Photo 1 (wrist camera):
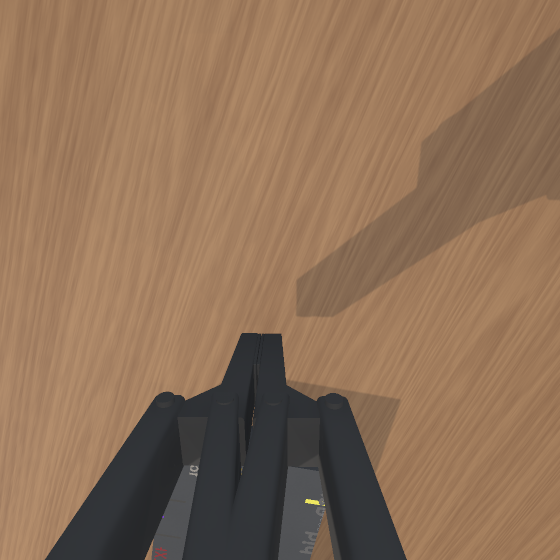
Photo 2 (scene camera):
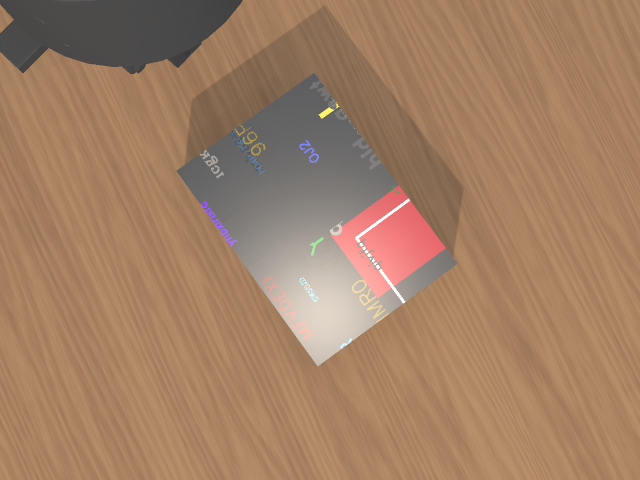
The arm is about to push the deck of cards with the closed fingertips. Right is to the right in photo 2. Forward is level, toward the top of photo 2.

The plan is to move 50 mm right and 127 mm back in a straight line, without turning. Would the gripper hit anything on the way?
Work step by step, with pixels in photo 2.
Path of the gripper's tip: [176, 43] to [298, 357]
Height above the table: 14 mm to 14 mm
After 37 mm, a finger hits the deck of cards at [208, 148].
Answer: Yes.
